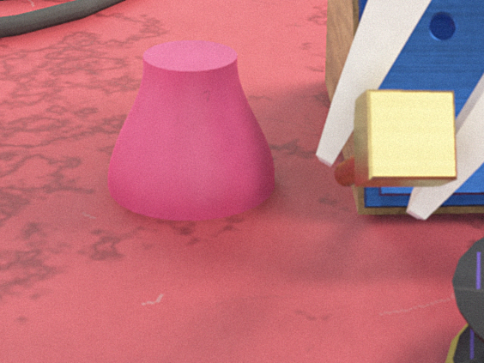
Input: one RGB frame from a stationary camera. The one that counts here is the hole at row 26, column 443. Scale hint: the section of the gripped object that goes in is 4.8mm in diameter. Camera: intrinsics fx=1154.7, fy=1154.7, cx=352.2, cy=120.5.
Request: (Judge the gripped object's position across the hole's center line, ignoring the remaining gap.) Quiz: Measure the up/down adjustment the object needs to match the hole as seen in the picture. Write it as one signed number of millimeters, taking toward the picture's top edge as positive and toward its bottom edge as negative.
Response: +30.7 mm
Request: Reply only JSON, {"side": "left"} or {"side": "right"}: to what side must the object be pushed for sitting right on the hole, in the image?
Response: {"side": "right"}
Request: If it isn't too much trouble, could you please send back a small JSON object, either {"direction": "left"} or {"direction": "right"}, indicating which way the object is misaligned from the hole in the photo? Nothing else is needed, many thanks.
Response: {"direction": "left"}
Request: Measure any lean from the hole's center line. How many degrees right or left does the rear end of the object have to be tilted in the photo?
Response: 5° left.
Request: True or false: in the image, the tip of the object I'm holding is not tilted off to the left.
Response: False
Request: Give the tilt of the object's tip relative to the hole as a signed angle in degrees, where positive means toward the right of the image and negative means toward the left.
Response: -5°
